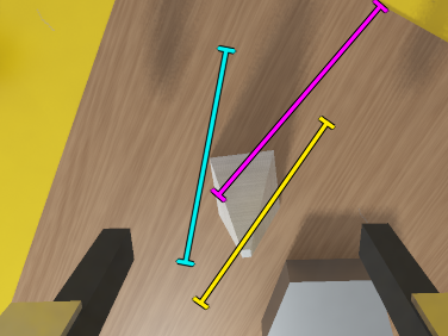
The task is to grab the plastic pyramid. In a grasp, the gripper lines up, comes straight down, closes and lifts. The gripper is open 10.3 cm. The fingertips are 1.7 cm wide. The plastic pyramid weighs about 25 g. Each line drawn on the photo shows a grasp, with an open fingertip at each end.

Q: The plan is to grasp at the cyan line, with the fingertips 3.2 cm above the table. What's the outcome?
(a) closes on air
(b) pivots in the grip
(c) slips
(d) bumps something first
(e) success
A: a
